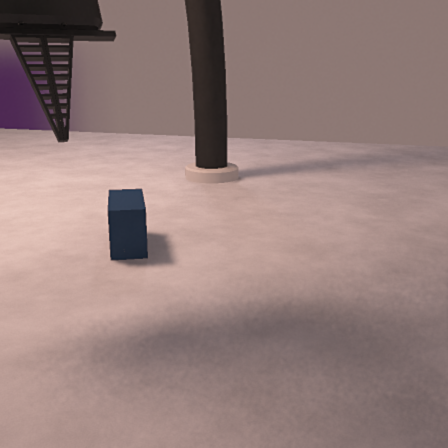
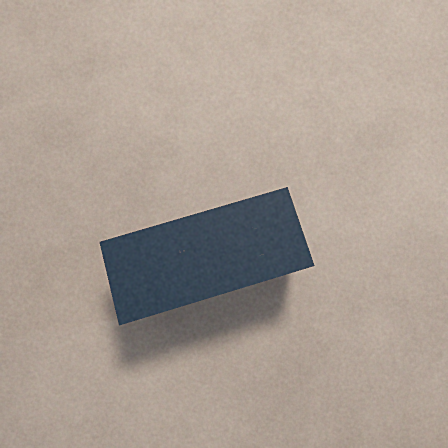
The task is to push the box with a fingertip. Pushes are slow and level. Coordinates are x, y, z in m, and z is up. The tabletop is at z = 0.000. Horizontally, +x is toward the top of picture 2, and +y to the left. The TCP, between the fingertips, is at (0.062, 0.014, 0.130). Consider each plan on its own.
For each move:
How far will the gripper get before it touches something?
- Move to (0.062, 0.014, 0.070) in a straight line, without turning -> All the way
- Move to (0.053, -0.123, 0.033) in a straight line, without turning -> About 0.134 m
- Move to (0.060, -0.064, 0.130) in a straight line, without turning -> All the way
